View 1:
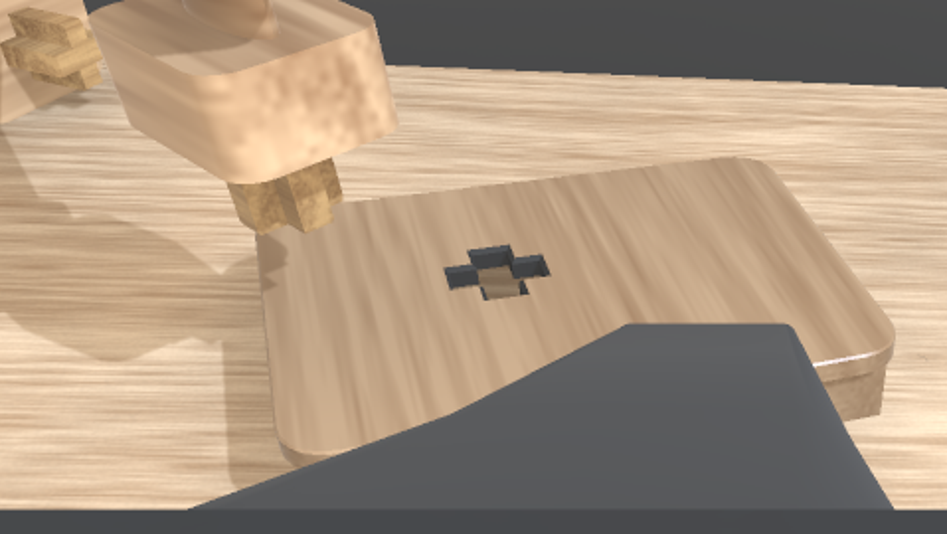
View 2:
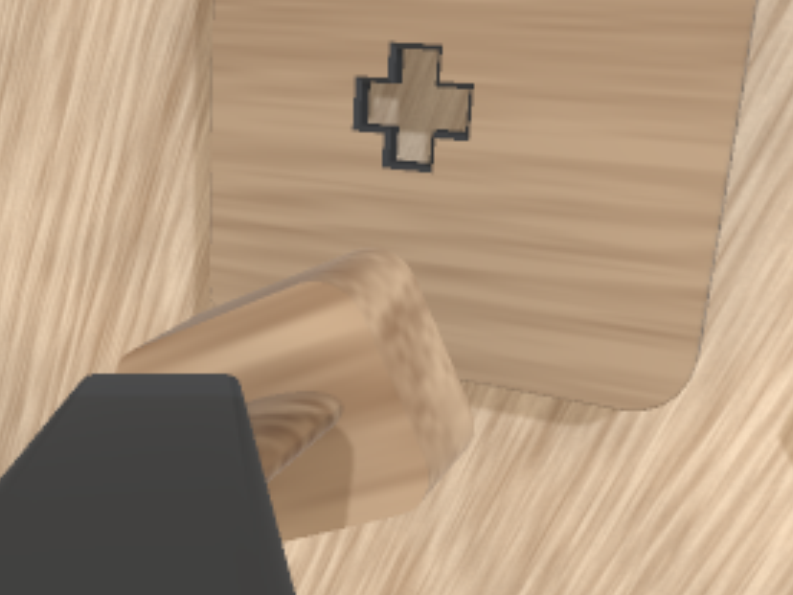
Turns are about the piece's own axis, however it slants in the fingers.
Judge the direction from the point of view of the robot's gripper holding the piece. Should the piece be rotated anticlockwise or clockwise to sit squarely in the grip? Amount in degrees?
Clockwise, 29 degrees
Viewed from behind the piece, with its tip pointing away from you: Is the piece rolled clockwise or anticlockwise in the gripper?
Anticlockwise
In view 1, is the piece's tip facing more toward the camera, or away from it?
Away
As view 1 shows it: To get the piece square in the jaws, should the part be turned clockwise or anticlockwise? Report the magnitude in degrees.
Clockwise, 29 degrees
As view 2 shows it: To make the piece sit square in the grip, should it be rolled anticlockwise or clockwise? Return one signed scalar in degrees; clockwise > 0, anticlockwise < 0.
29
